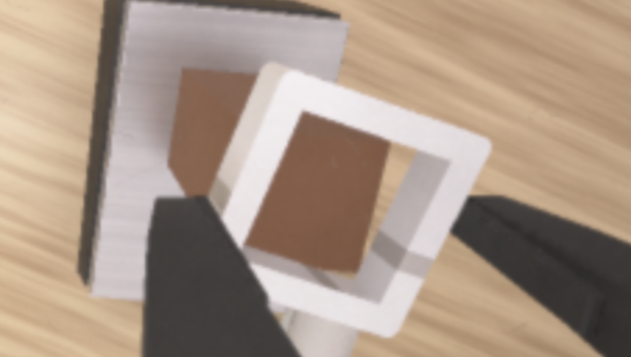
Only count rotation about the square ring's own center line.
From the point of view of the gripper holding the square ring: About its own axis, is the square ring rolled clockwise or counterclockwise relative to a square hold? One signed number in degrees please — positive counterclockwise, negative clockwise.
-19
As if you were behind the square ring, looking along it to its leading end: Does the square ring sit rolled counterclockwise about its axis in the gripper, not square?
No
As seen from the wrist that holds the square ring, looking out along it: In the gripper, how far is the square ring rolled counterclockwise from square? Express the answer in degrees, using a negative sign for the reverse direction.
-19
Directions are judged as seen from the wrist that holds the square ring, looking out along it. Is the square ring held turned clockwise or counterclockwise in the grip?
Clockwise
